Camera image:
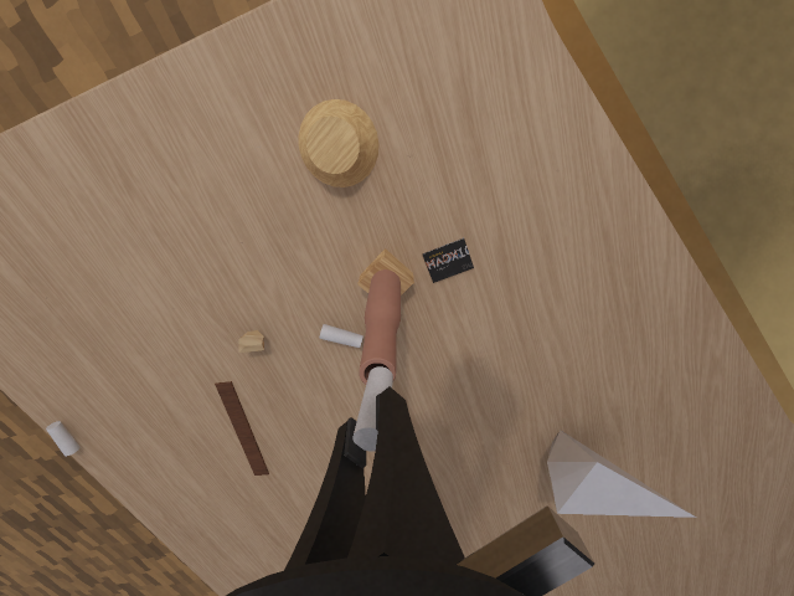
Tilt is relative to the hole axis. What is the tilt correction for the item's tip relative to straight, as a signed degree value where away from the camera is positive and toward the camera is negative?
+4°
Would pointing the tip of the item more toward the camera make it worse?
Yes
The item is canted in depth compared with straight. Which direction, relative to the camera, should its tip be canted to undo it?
Away from the camera
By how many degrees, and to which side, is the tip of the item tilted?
4° to the right
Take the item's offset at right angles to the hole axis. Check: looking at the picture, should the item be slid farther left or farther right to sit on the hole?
Farther left
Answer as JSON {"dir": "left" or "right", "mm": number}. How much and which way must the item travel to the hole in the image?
{"dir": "left", "mm": 1.6}
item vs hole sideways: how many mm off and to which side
1.6 mm, right
